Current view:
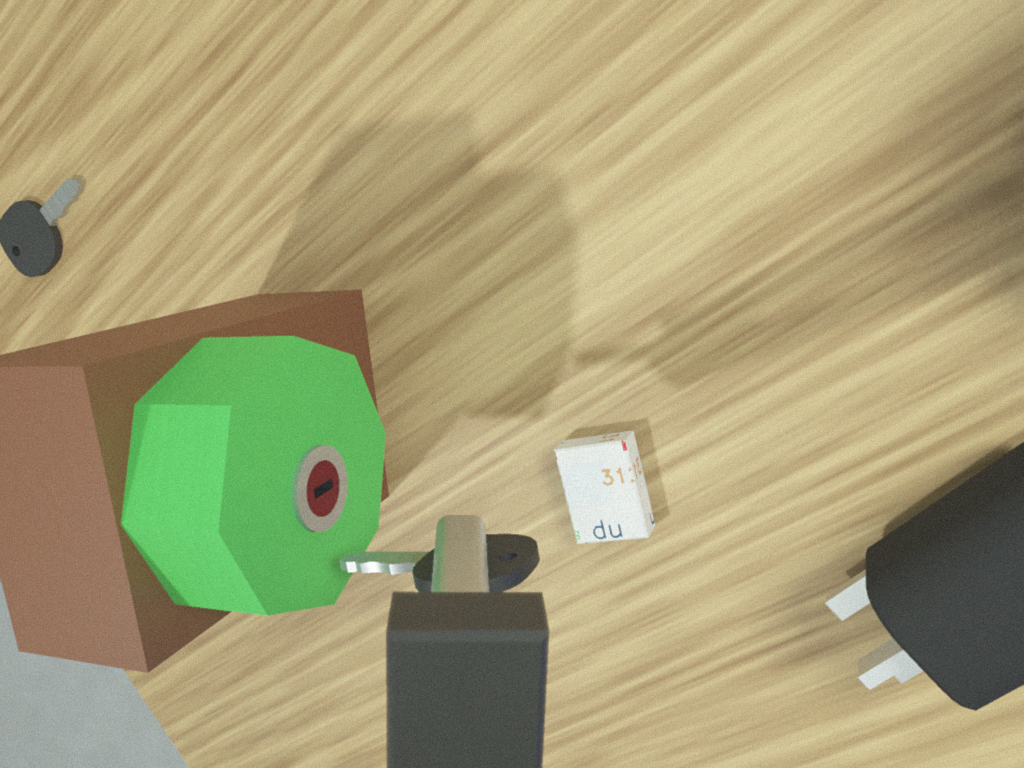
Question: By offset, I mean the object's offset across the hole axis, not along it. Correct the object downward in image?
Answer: No
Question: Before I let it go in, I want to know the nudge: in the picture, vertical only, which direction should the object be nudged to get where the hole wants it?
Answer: Up
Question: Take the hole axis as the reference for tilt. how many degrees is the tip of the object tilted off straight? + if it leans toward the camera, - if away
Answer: -2°
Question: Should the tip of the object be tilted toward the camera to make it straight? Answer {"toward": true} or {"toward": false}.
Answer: {"toward": true}
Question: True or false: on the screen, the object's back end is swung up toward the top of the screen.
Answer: True
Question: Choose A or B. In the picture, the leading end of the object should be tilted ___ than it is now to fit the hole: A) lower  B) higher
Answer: B
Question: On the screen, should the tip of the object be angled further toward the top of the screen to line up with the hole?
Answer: Yes
